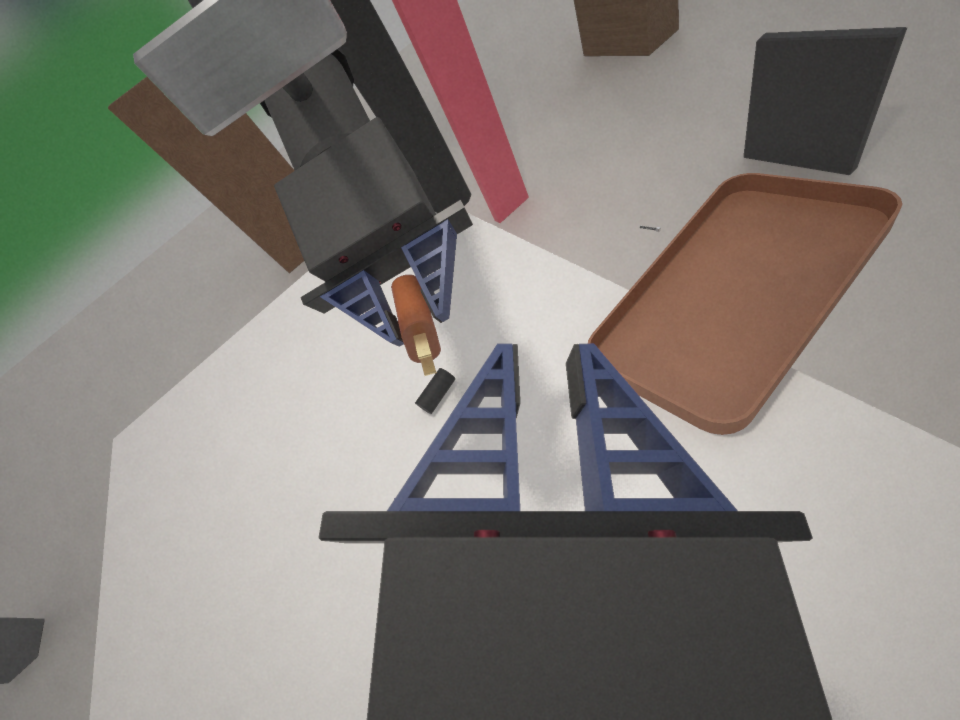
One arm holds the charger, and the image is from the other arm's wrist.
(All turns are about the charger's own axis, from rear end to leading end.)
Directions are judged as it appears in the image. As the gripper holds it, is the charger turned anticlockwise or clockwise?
clockwise
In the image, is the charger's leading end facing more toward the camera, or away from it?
toward
